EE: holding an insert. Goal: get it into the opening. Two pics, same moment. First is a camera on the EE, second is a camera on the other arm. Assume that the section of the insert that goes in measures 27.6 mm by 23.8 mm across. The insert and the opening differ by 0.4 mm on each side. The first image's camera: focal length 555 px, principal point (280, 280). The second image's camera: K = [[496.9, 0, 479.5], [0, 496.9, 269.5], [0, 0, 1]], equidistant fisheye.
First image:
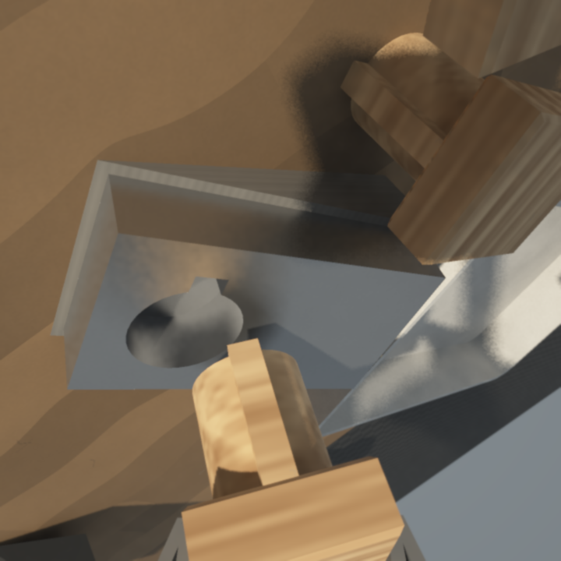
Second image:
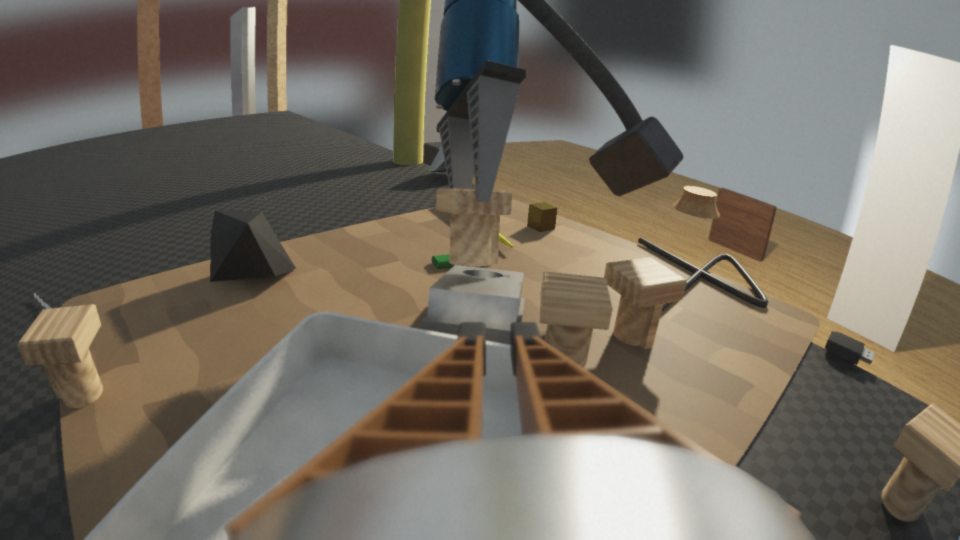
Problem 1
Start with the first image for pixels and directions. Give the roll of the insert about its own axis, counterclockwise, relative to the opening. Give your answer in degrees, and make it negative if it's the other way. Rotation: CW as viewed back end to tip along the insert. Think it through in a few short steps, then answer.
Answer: Across its tip, its midline runs from (193, 394) to (297, 369)
Matched to the opening, that would run from (195, 380) to (291, 382)
So it's rolled about 26° counterclockwise
Answer: +26

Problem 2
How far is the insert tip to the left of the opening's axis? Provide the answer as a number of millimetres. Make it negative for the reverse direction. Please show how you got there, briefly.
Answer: Tip at (246, 381), opening at (186, 332)
Gap along the axis ≈ 7.8 mm
Pushed straight in, it lands at (237, 353)
Its miss has a component of 43.6 px right
Scale that way ≈ 4.61 px/mm
Offset = 43.6 / 4.61 = 9.5 mm
Answer: -9.5

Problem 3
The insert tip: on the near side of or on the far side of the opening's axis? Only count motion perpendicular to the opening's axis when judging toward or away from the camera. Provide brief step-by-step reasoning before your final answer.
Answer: The first image: tip at (246, 381), opening at (186, 332)
The second image: tip at (470, 263), opening at (483, 273)
Let g be the gap along the axis, d the offset away from the first image's camera, and s the offset to the right in the first image
s ≈ 9.5 mm
In the first image it looks 13.7 mm out along the axis: 0.79 g + 0.61 d - 0.03 s = 13.7
In the second image it looks -7.8 mm across the axis (right is positive): -0.91 d + 0.41 s = -7.8
Solving: g = 7.8 mm, d = 12.9 mm
Answer: far side

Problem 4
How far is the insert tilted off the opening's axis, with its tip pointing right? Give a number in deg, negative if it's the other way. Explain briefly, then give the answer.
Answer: Tip at (246, 381)
30 mm back along its center line: (282, 518)
If it were straight, that would be at (287, 514)
The difference has a component of 5.4 px left
At about 5.41 px/mm, that's 5.4 / 5.41 = 1.0 mm
Its back end leans asin(1.0 / 30) = 2° that way, so its tip points right
Answer: +2

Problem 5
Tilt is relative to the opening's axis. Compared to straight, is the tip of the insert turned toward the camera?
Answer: Yes

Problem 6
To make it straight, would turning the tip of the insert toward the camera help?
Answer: No
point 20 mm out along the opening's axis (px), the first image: (206, 414)
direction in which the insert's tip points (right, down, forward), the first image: [-0.27, -0.74, 0.62]
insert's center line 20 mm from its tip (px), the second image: (471, 228)
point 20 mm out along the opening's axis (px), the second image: (486, 240)
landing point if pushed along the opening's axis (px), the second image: (468, 276)
